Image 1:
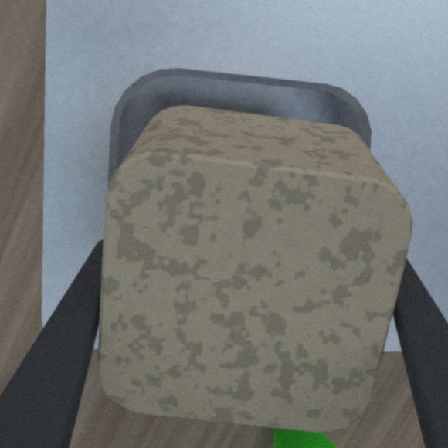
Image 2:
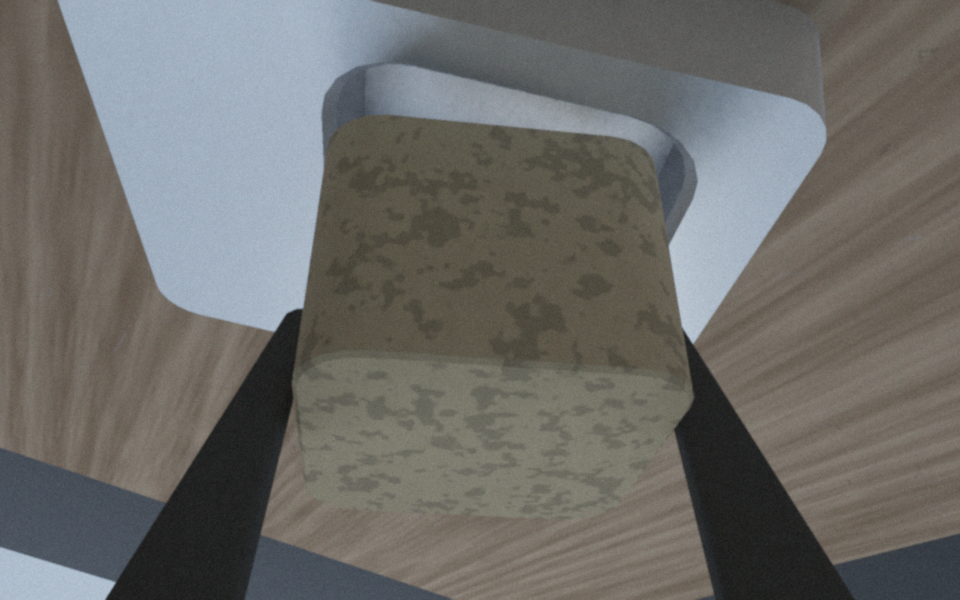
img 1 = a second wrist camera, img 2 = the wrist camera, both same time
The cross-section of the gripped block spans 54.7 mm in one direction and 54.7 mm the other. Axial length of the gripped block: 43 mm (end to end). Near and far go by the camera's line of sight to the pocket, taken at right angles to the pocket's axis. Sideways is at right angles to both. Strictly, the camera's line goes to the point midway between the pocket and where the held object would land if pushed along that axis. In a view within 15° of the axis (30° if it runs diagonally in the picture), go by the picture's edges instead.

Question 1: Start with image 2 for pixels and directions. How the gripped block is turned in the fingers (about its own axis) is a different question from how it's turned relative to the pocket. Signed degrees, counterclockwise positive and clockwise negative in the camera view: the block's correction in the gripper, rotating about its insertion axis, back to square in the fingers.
7°

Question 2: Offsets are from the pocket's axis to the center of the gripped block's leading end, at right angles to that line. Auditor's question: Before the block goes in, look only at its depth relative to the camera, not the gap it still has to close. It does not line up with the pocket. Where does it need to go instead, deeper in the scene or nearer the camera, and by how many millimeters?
Deeper in the scene, 2 mm

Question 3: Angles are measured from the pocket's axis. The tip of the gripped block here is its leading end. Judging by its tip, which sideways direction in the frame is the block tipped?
Left

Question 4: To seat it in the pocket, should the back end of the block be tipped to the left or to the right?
left

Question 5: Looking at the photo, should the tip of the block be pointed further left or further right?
It should be pointed further right.

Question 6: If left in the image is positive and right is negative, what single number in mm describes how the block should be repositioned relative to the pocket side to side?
-2 mm

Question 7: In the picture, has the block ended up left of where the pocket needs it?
Yes
